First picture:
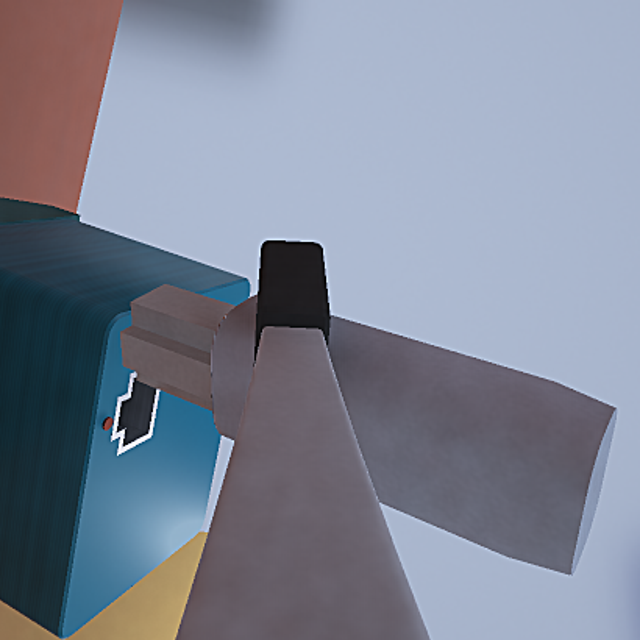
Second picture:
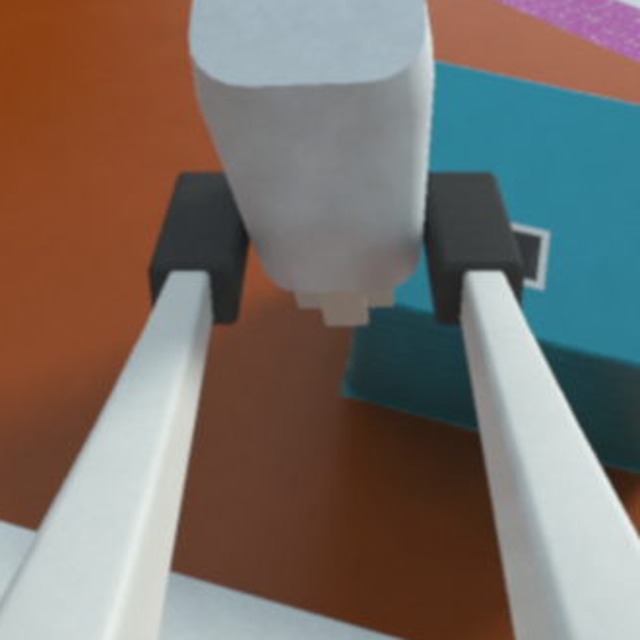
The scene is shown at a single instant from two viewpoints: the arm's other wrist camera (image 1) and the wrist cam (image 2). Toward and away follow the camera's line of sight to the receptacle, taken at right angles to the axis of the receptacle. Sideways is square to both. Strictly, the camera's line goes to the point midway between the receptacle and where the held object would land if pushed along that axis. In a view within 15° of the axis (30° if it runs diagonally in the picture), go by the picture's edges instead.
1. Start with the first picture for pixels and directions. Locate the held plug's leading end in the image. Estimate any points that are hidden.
(149, 331)

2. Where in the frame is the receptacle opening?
(141, 406)

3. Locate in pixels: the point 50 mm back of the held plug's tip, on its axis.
(524, 466)

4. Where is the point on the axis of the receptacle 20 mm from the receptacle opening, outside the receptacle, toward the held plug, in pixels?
(248, 454)

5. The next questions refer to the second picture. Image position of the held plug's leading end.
(346, 281)

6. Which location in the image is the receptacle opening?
(496, 248)

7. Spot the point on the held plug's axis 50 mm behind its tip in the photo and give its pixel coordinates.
(314, 66)

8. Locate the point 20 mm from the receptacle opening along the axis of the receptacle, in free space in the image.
(527, 176)

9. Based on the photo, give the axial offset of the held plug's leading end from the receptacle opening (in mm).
8 mm

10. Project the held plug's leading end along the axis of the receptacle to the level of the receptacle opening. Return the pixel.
(343, 306)

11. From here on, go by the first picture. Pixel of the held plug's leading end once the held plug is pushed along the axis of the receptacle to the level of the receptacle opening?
(102, 312)

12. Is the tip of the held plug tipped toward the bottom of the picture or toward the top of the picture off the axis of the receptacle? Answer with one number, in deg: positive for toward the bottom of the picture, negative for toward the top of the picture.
1

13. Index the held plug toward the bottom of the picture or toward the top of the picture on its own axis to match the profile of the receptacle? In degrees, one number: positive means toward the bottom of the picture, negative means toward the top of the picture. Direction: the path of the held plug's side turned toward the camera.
-14

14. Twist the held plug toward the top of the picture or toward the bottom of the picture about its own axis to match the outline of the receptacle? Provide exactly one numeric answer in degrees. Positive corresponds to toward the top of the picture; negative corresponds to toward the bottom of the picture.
14

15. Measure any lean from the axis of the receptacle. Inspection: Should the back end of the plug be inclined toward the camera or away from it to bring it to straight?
The back end should be inclined 7° away from the camera.

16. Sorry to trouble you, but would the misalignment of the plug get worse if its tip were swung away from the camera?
Yes

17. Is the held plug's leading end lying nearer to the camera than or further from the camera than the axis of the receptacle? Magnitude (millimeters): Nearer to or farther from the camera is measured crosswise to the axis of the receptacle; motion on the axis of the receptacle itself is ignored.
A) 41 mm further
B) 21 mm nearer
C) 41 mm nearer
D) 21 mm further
B

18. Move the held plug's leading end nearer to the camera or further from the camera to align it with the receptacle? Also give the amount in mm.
Further, 21 mm

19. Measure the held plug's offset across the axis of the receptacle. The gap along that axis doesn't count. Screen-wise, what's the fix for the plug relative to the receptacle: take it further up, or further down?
Take it further down on the screen.

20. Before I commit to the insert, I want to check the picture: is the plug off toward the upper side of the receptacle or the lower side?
It's off toward the upper side in the picture.

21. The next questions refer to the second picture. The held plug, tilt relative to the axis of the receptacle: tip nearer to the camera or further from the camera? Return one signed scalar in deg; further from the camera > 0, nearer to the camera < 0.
6

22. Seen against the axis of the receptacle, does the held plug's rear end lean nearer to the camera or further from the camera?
Nearer
